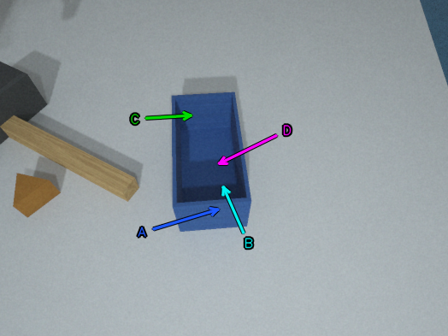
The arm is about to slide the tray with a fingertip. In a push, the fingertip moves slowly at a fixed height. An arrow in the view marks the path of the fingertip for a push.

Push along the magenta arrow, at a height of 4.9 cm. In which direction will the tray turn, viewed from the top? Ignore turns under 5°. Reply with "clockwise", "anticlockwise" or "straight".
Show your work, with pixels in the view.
The push goes from [276, 135] to [219, 163].
In the view, it goes mostly left.
The center of mass is at [208, 162]. Projected to the push's height, it's at [207, 148].
The push's line passes below the center of mass.
Pushing left, below the center of mass, turns it clockwise.
Answer: clockwise
